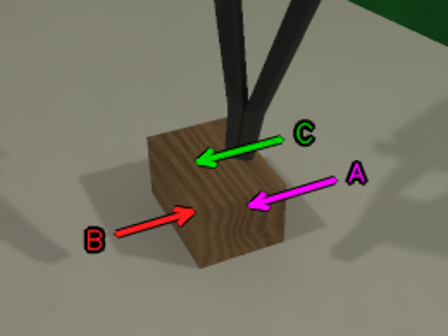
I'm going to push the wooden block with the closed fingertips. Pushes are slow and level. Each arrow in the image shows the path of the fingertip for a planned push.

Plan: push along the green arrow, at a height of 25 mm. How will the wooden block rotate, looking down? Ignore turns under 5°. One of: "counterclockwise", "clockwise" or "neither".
counterclockwise
